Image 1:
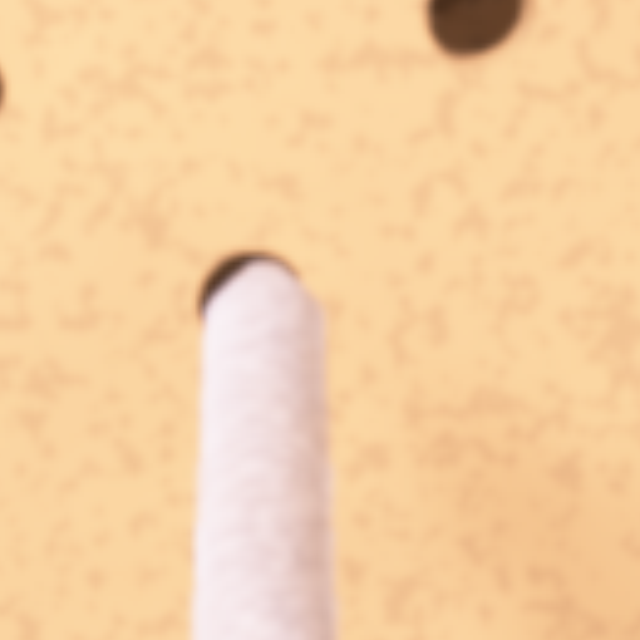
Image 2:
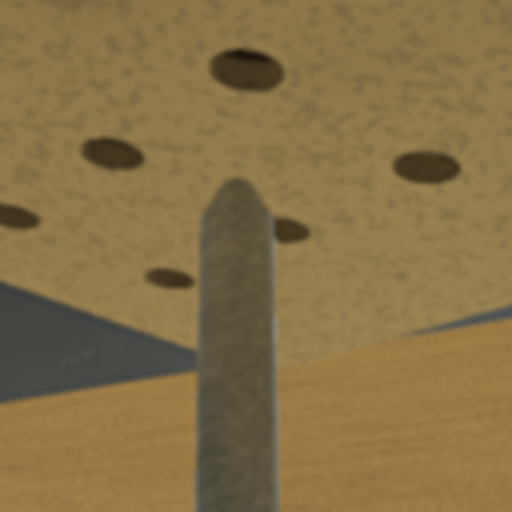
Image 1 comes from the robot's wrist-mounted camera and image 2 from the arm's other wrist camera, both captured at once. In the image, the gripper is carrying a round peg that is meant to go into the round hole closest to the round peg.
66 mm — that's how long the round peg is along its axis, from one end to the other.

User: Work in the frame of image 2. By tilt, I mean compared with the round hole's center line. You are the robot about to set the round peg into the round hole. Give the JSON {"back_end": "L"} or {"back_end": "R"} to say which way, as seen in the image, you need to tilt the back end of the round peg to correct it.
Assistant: {"back_end": "L"}
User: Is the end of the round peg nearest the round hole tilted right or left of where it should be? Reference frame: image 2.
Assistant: left
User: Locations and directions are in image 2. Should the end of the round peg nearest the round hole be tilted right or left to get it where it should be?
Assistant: right
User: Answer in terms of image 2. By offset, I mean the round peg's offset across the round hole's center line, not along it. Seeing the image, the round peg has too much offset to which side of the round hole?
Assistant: The right
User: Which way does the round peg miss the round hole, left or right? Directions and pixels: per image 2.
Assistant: right
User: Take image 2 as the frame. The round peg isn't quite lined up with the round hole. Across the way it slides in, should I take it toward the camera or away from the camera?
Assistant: toward
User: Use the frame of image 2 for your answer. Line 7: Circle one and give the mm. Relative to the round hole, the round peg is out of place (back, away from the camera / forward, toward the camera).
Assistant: Back, away from the camera, 5.0 mm
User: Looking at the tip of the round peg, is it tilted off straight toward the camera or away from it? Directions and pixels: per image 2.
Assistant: Away
